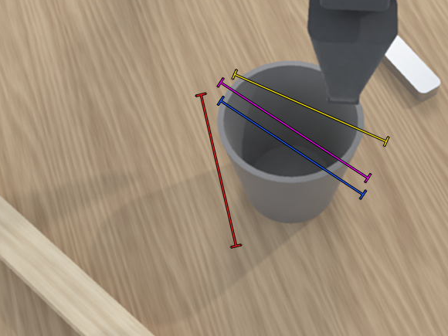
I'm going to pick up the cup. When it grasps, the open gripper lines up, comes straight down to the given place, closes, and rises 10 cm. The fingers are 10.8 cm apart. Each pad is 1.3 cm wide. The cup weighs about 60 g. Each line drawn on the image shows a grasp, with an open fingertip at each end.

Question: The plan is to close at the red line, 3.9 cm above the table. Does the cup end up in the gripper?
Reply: No
